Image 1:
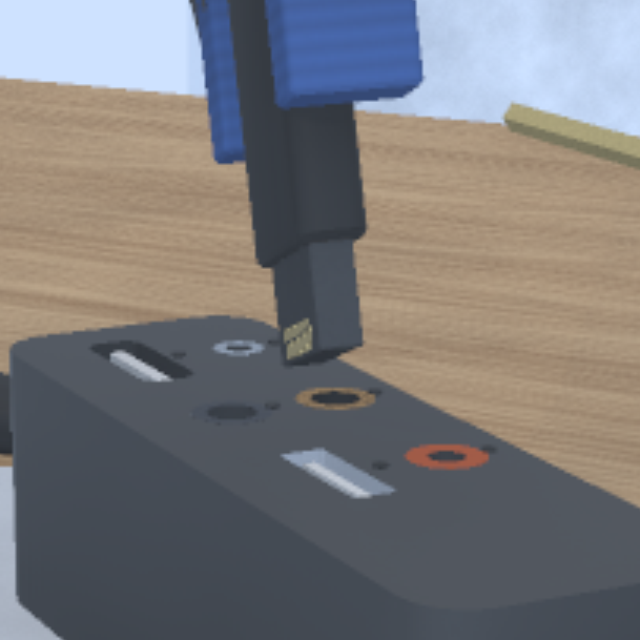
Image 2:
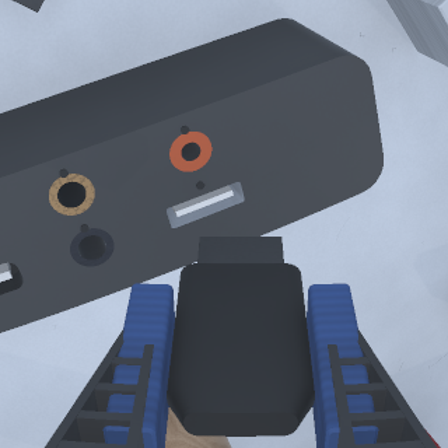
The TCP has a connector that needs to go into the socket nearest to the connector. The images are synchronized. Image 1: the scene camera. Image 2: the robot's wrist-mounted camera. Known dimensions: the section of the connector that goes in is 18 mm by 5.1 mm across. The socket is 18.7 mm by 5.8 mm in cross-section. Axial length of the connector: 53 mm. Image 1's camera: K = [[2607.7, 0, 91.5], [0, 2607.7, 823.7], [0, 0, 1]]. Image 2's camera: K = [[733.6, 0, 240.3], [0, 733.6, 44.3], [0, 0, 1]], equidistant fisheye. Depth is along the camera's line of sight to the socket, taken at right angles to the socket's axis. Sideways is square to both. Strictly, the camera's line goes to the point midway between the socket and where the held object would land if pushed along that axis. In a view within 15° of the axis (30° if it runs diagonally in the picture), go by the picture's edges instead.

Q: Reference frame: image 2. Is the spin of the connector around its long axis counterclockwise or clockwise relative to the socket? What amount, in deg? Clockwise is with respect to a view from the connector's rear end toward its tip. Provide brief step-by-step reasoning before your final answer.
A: Across its tip, its midline runs from (199, 245) to (281, 245)
Matched to the socket, that would run from (201, 252) to (280, 237)
So it's rolled about 12° clockwise
Answer: 12° clockwise
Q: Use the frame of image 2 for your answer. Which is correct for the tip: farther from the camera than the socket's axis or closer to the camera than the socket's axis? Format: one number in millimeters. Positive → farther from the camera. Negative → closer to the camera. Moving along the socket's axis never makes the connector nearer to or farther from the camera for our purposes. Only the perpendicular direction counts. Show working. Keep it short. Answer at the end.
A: Image 2: tip at (240, 245), socket at (206, 205)
Image 1: tip at (322, 357), socket at (337, 472)
Let g be the gap along the axis, d the offset away from image 2's camera, and s the offset to the right in image 2
s ≈ 1.2 mm
In image 2 it looks 11.7 mm out along the axis: 0.56 g + 0.83 d - 0.01 s = 11.7
In image 1 it looks 13.1 mm out along the axis: 0.95 g - 0.21 d - 0.21 s = 13.1
Solving: g = 14.9 mm, d = 4.0 mm
Answer: +4.0
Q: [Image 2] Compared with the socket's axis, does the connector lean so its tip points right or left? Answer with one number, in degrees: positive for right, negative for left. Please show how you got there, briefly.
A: Tip at (240, 245)
50 mm back along its center line: (240, 413)
If it were straight, that would be at (346, 389)
The difference has a component of 98.8 px left
At about 5.98 px/mm, that's 98.8 / 5.98 = 16.5 mm
Its rear end leans asin(16.5 / 50) = 19° that way, so its tip points right
Answer: +19
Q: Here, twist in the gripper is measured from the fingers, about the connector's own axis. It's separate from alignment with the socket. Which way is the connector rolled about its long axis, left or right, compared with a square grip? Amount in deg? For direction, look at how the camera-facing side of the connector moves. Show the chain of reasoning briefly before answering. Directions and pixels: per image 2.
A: Across its tip, its midline runs from (199, 245) to (281, 245)
Square in the fingers, that would run from (199, 245) to (281, 245)
So it's rolled about 0°
Answer: 0°
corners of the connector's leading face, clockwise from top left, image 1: (282, 367), (320, 350), (364, 345), (324, 363)
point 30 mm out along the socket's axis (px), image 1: (344, 217)
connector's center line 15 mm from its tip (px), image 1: (307, 224)
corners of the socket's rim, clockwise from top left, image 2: (165, 209), (239, 180), (245, 200), (172, 229)
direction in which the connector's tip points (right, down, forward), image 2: [0.00, -0.33, 0.94]
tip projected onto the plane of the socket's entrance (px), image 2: (218, 214)
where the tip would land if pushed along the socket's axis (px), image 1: (319, 482)
